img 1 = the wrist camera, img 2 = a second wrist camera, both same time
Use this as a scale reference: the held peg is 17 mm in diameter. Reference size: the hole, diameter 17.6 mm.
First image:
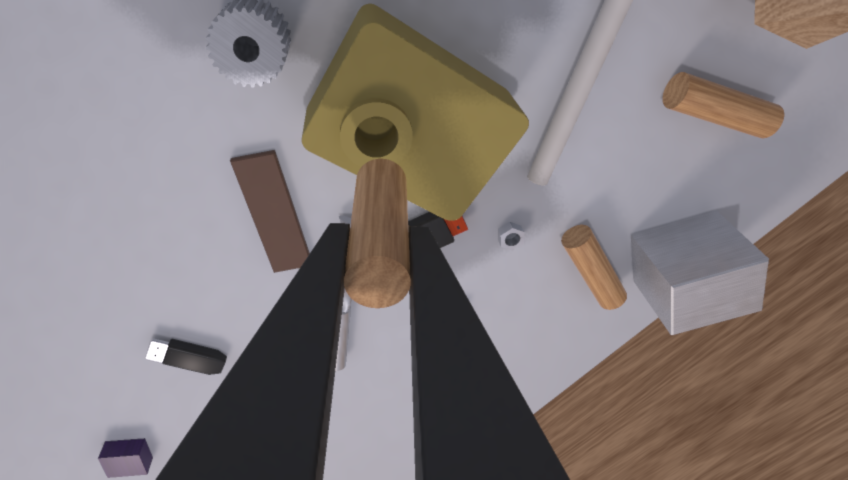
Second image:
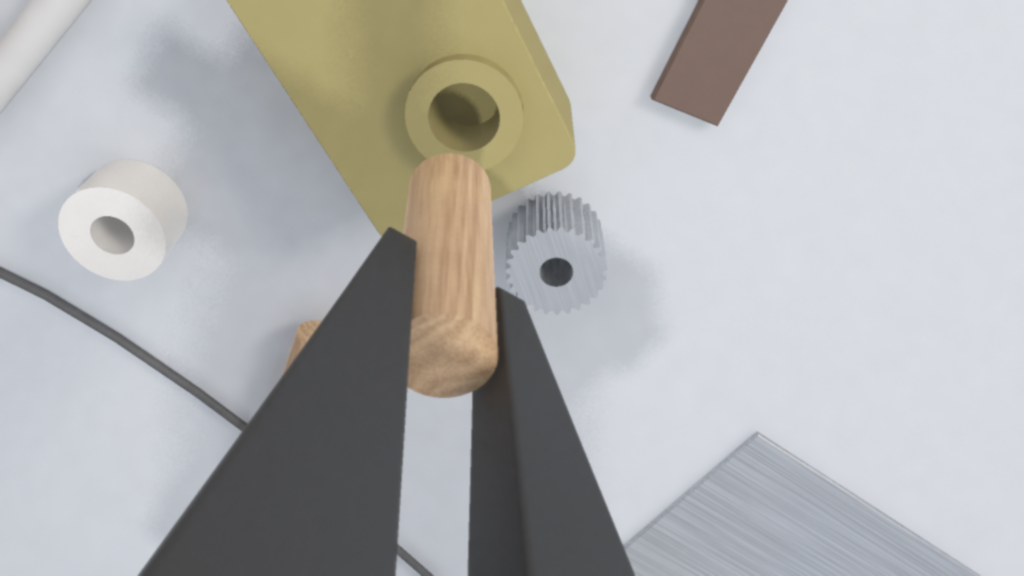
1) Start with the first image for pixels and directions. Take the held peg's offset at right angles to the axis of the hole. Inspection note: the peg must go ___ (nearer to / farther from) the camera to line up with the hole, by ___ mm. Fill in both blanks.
Farther from, 1.1 mm
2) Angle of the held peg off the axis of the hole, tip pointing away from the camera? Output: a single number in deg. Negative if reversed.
+1
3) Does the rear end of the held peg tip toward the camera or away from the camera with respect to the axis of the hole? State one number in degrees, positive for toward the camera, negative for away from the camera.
+1
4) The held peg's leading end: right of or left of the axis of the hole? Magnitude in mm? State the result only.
left, 0.1 mm
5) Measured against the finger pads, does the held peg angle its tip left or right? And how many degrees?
0°
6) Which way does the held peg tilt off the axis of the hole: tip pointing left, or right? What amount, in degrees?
right, 4°
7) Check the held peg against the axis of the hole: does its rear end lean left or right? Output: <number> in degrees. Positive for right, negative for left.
-4
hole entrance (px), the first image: (376, 137)
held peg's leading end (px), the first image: (381, 181)
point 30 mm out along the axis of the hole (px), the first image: (380, 171)
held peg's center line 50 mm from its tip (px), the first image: (377, 270)
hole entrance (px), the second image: (464, 118)
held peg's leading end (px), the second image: (449, 190)
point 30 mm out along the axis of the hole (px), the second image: (454, 168)
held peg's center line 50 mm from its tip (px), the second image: (444, 336)
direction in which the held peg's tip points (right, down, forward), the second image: [-0.04, -0.56, 0.83]
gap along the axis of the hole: 39.1 mm
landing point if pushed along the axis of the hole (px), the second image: (462, 121)
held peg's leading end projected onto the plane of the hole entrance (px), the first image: (376, 135)
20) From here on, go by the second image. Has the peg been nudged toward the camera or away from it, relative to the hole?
Away from it
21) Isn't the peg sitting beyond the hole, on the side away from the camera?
Yes
